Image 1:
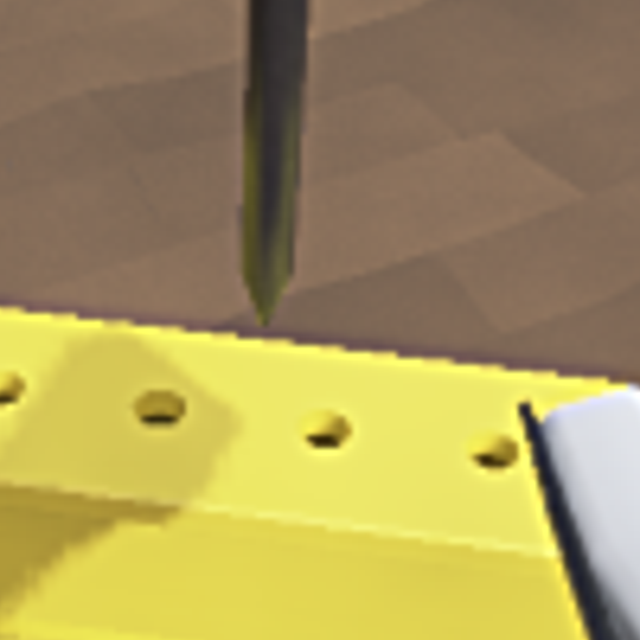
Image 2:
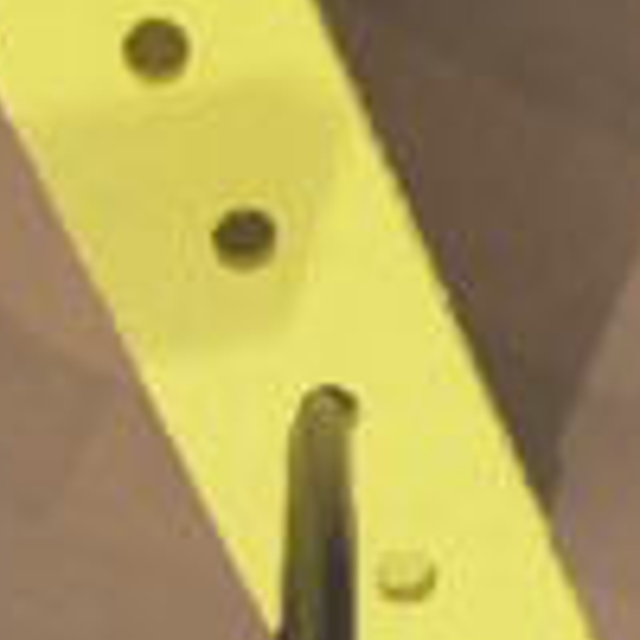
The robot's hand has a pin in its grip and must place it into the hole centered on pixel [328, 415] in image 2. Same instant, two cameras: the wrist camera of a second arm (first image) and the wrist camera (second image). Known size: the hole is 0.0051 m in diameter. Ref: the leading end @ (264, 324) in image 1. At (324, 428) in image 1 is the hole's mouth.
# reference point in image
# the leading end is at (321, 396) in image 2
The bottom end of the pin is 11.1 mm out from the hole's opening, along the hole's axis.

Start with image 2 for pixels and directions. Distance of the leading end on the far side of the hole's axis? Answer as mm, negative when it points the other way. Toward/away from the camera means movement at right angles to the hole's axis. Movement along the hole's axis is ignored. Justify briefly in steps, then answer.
Image 2: leading end at (321, 396), hole at (328, 415)
Image 1: leading end at (264, 324), hole at (324, 428)
Let g be the gap along the axis, d the offset away from image 2's camera, and s the offset to the right in image 2
s ≈ -0.2 mm
In image 2 it looks -1.4 mm out along the axis: 0.4 g + 0.91 d = -1.4
In image 1 it looks 8.8 mm out along the axis: 0.71 g - 0.16 d + 0.69 s = 8.8
Solving: g = 11.1 mm, d = -6.4 mm
Answer: -6.4
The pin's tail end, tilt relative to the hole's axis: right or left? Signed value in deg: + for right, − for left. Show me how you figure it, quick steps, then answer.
Leading end at (321, 396)
30 mm back along its center line: (318, 610)
If it were straight, that would be at (365, 593)
The difference has a component of 49.8 px left
At about 16.96 px/mm, that's 49.8 / 16.96 = 2.9 mm
Its tail end leans asin(2.9 / 30) = 6° that way, so its leading end points right
Answer: -6
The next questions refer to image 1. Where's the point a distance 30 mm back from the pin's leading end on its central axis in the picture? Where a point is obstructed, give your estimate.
(276, 60)
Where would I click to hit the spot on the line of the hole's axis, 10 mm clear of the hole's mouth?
(332, 349)
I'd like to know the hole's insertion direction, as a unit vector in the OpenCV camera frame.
[-0.02, 0.78, 0.63]
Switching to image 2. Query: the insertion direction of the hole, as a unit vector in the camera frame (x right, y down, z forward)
[-0.08, -0.38, 0.92]
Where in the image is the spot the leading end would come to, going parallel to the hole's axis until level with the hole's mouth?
(309, 340)
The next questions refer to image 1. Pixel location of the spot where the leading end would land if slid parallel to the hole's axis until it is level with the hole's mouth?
(258, 412)
